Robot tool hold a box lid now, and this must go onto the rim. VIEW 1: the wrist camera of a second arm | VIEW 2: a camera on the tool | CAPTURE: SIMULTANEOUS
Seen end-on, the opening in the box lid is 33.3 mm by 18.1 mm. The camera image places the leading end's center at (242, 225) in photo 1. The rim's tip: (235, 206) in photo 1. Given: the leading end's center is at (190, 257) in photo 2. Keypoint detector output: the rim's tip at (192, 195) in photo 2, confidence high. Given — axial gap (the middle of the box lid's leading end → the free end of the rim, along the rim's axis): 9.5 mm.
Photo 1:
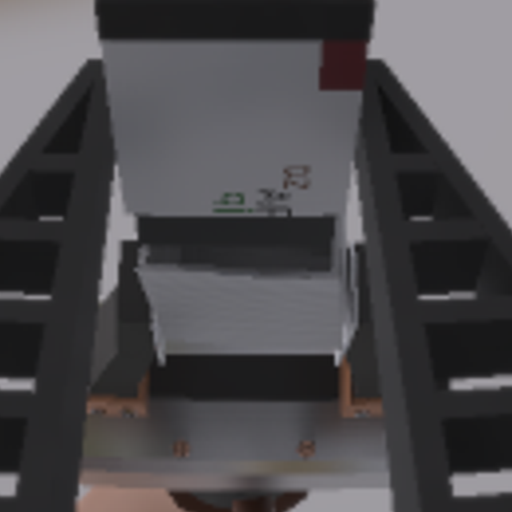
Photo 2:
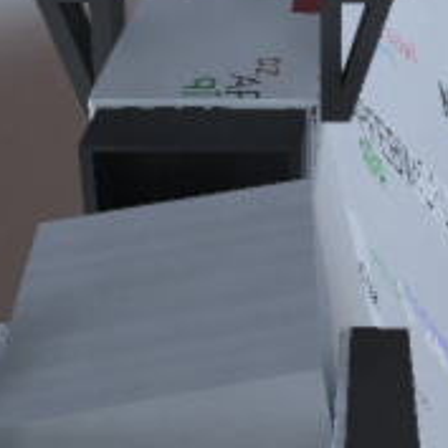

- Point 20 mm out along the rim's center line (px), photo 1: (235, 270)
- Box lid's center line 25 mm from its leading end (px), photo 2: (174, 425)
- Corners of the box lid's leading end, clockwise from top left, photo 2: (39, 221), (310, 176), (329, 291), (74, 335)
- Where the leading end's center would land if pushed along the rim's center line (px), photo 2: (202, 211)
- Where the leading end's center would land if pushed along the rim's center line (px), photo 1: (242, 193)
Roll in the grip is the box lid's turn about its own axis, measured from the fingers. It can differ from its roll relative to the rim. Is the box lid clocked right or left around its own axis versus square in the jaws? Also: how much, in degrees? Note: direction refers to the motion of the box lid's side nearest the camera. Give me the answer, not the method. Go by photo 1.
Left, 7 degrees
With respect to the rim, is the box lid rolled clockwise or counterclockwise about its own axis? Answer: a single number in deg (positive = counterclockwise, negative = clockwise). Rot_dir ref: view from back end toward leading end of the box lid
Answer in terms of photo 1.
7
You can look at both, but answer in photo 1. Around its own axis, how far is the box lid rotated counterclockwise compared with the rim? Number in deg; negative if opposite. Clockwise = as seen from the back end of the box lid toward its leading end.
7
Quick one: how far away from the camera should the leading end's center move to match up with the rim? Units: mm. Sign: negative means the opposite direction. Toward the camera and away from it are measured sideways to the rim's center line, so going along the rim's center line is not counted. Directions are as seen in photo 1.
-2.9
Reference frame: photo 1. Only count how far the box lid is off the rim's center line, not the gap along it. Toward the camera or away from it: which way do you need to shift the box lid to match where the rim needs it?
Toward
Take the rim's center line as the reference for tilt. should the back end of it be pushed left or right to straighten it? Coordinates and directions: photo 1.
left
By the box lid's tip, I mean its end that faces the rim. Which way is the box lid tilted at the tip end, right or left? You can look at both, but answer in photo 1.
Left
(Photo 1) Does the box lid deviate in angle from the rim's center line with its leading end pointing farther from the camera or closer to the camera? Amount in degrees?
Closer, 4 degrees
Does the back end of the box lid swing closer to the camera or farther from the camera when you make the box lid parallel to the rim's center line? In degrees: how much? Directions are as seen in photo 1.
Closer, 4 degrees
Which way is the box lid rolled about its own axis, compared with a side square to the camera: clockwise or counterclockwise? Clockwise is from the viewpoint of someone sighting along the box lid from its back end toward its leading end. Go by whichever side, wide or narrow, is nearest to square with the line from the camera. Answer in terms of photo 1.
Counterclockwise
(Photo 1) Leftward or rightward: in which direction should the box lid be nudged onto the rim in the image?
Leftward
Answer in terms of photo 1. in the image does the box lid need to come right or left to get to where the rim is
left
